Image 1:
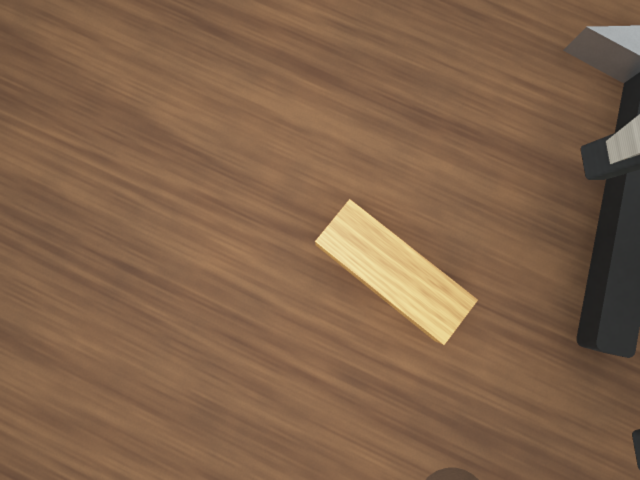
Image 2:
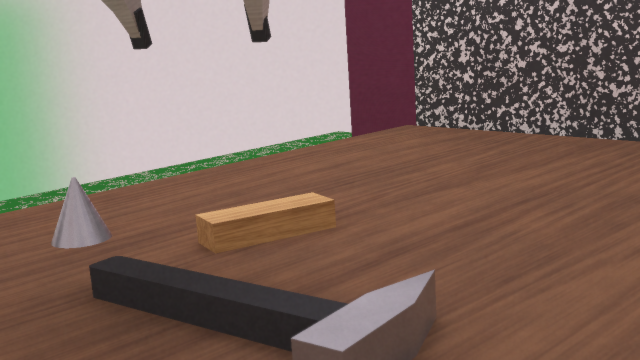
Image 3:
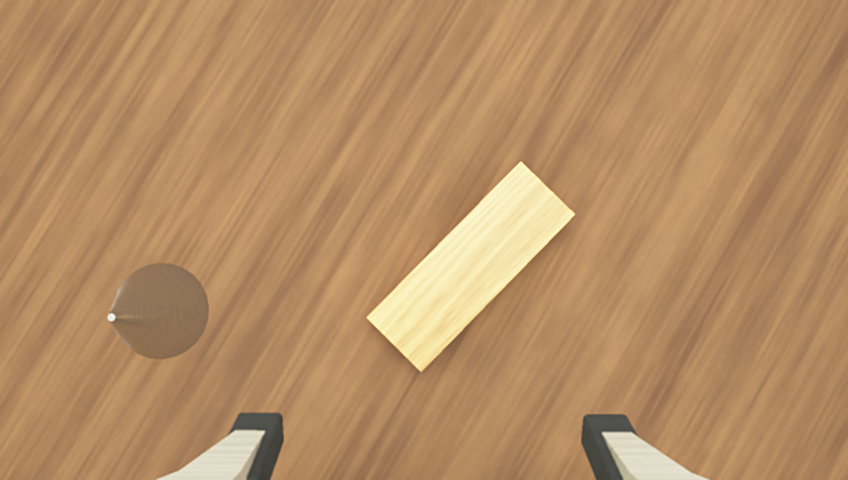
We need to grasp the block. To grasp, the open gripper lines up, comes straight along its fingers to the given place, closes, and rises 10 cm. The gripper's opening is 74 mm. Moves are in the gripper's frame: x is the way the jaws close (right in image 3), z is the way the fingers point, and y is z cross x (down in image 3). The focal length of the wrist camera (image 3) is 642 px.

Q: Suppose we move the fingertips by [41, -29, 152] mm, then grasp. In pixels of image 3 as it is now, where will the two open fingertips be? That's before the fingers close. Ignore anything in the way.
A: [437, 187] and [596, 189]

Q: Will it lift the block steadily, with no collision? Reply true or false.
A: false

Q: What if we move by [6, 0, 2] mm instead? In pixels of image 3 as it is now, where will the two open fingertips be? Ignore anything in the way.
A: [309, 422] and [602, 423]

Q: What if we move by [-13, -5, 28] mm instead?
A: [256, 357] and [513, 358]
